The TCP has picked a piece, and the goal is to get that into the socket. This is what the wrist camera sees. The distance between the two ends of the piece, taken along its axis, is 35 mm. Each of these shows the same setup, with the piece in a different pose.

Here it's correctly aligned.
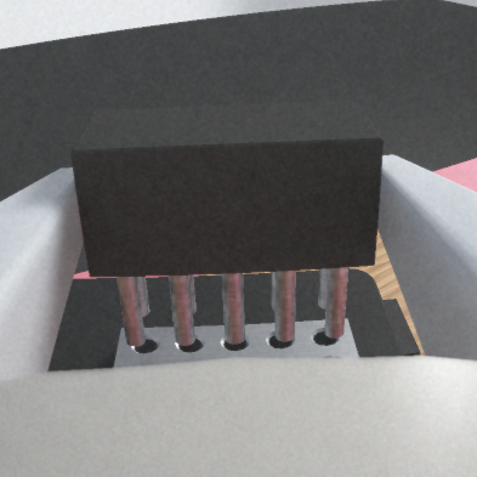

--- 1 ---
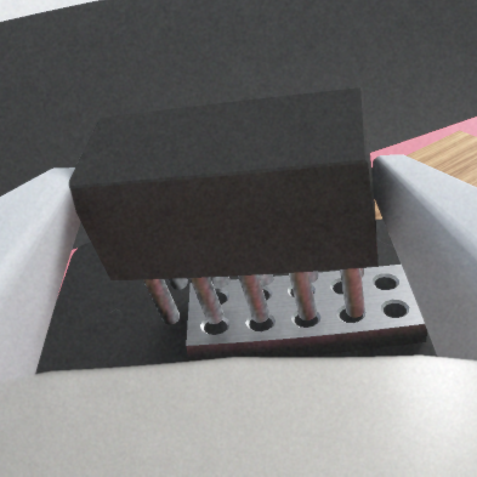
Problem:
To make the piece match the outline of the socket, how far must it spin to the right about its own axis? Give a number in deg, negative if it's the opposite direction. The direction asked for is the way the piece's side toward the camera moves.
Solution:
10

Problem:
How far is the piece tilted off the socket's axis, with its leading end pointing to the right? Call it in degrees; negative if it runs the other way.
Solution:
8

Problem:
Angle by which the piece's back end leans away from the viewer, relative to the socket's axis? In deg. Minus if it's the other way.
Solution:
-11
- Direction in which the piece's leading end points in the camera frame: [0.20, 0.78, 0.59]

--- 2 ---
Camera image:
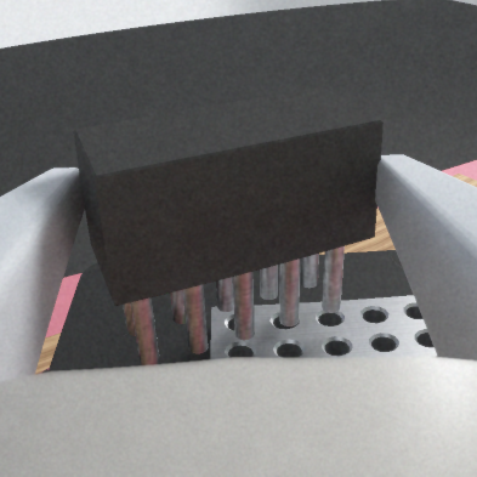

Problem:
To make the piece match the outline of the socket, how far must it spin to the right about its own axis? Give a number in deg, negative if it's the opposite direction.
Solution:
-21

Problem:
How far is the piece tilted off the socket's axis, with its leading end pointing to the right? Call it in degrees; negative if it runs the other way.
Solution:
0

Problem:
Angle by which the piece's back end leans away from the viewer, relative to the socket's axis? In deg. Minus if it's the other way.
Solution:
-2
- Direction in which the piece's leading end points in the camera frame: [0.03, 0.91, 0.41]

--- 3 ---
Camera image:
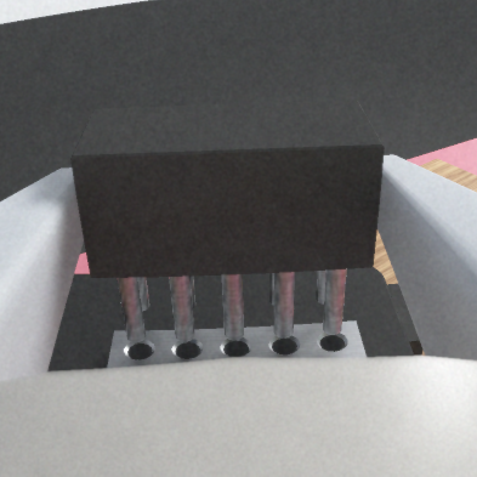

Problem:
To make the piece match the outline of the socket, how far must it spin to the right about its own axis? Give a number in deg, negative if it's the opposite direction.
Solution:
0

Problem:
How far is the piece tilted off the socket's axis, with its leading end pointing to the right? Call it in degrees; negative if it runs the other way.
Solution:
0

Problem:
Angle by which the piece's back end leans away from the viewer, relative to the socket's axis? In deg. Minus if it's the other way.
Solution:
-1
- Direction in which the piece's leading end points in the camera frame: [0.02, 0.91, 0.42]

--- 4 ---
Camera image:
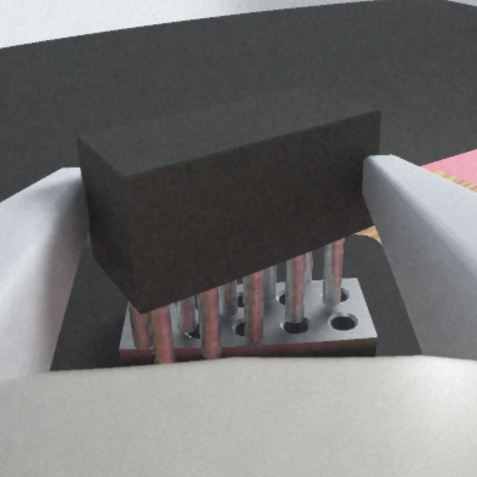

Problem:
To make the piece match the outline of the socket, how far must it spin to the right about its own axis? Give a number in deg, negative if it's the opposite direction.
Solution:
-31

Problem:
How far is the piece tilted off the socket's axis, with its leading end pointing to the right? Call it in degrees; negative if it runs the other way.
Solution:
0

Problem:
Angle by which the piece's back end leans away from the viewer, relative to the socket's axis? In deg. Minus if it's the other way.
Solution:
0
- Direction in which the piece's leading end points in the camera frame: [0.03, 0.93, 0.37]
